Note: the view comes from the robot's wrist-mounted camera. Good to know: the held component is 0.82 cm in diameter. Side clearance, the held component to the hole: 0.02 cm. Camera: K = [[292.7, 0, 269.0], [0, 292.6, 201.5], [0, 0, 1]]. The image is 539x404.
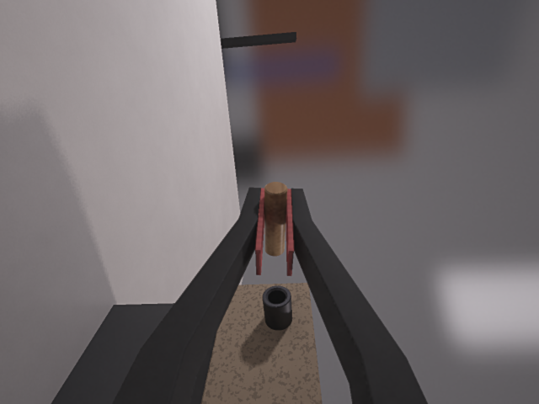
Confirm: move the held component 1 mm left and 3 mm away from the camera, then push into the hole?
No. Swing the held component's back end 4.2° left and 8.6° away from the camera, pivoting on its tip. Then make that move, and guide it straight in.
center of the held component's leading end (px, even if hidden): (274, 249)
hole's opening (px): (276, 295)
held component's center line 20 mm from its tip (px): (275, 212)
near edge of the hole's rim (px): (277, 302)
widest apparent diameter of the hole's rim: 18 px
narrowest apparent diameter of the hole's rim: 14 px
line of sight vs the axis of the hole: 43.5°
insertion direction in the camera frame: [0.08, 0.87, 0.48]

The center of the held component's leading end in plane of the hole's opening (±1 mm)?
no
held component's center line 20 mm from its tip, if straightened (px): (271, 208)
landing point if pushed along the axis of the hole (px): (278, 299)
